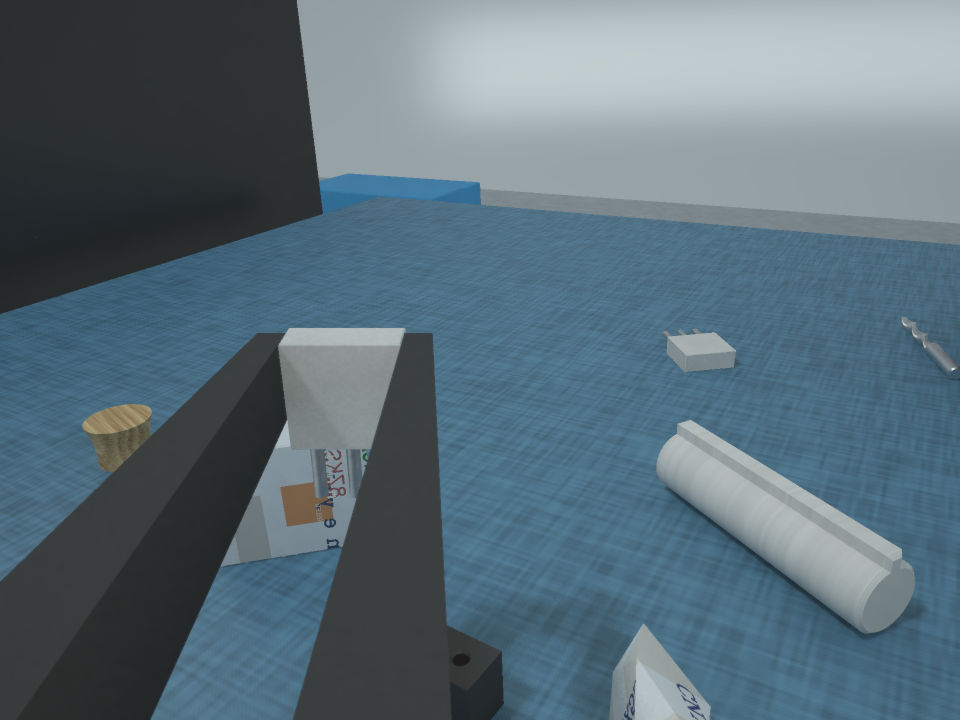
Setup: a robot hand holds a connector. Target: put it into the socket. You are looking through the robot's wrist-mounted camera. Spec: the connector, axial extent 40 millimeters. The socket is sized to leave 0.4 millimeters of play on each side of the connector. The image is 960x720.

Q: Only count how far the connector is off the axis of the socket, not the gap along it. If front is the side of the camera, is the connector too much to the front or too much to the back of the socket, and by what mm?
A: Too much to the back, 8.4 mm.

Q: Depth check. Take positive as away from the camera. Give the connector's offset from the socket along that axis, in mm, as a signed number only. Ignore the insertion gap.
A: +8.4

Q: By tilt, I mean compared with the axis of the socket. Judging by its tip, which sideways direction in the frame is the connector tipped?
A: Left

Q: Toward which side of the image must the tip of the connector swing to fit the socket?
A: Right

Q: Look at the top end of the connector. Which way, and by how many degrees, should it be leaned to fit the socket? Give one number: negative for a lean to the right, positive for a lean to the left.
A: +2°

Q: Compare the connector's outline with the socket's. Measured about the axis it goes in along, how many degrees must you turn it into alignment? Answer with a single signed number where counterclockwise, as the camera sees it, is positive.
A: -34 degrees

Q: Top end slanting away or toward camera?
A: toward

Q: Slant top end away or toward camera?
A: away

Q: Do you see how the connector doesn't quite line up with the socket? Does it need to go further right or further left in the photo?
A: It needs to go further right.
